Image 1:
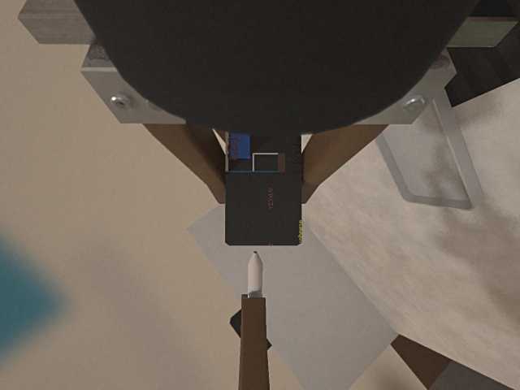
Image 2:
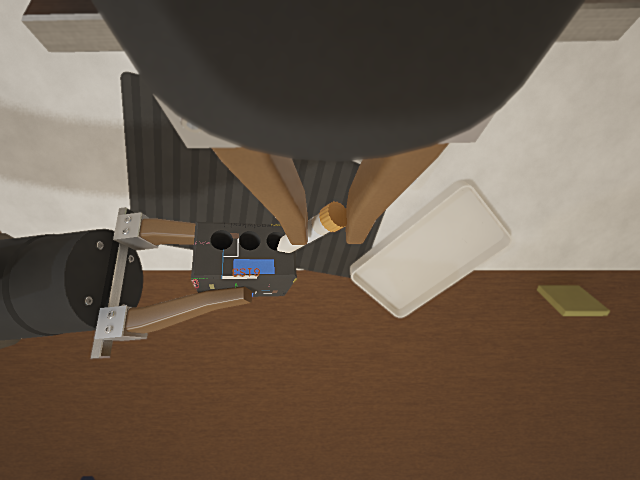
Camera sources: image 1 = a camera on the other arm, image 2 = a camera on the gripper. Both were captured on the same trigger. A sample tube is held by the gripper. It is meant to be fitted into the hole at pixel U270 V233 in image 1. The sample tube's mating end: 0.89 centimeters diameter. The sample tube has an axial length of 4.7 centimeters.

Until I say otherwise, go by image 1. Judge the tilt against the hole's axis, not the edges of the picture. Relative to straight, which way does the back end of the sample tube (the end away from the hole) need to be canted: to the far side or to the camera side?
Camera side
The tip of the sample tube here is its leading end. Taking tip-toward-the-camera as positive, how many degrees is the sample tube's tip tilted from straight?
23 degrees
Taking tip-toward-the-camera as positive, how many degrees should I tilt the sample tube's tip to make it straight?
-23 degrees
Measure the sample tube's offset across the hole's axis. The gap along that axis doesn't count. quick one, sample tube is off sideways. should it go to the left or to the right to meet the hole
to the right
